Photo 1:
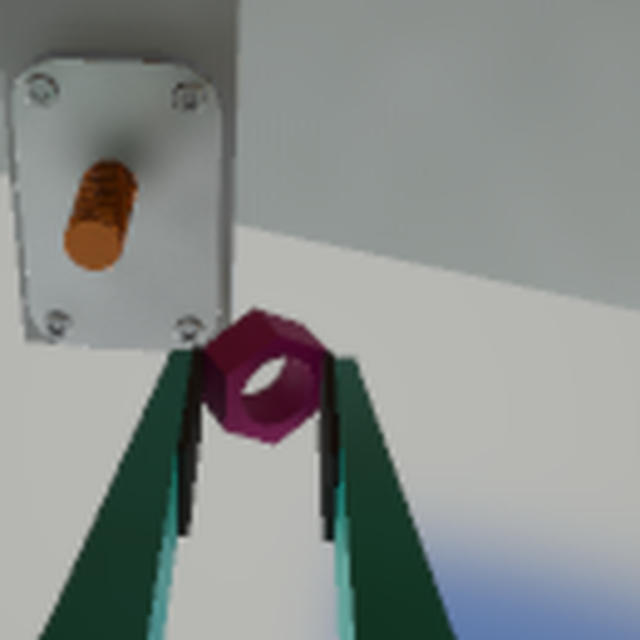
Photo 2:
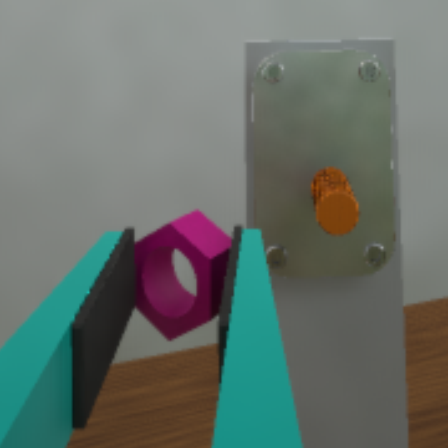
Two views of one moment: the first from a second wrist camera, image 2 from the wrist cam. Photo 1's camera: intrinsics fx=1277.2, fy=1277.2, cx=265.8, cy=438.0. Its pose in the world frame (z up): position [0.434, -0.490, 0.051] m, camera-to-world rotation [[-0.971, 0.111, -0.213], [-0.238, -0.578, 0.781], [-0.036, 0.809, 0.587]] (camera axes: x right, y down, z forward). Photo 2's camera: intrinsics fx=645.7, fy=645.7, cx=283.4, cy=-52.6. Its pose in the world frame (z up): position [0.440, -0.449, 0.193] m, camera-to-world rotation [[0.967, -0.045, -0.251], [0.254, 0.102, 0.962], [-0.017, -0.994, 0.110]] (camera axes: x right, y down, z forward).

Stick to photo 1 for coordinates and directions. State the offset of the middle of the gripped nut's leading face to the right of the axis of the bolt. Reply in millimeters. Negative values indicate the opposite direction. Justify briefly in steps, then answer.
Leading end at x=251, y=361, bolt at x=92, y=245
Gap along the axis ≈ 31.5 mm
Pushed straight on, it lands at x=257, y=258
Its miss has a component of 164.4 px right
Scale that way ≈ 6.12 px/mm
Offset = 164.4 / 6.12 = 26.9 mm
Answer: 26.9
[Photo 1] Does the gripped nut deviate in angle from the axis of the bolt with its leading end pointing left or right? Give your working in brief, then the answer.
Leading end at x=251, y=361
10 mm back along its center line: x=282, y=397
If it were straight, that would be at x=249, y=400
The difference has a component of 32.4 px right
At about 7.19 px/mm, that's 32.4 / 7.19 = 4.5 mm
Its back end leans asin(4.5 / 10) = 27° that way, so its leading end points left
Answer: Left
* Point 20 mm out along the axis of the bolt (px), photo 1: x=75, y=307
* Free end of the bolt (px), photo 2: x=337, y=213
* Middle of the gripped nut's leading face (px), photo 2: x=198, y=263
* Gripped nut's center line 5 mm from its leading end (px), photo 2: x=181, y=273
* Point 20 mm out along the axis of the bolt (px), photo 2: x=346, y=244
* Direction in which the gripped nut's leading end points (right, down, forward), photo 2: [0.45, 0.09, 0.89]
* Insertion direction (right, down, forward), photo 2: [0.00, 0.11, 0.99]
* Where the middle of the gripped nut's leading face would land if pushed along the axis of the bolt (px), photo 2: x=216, y=210
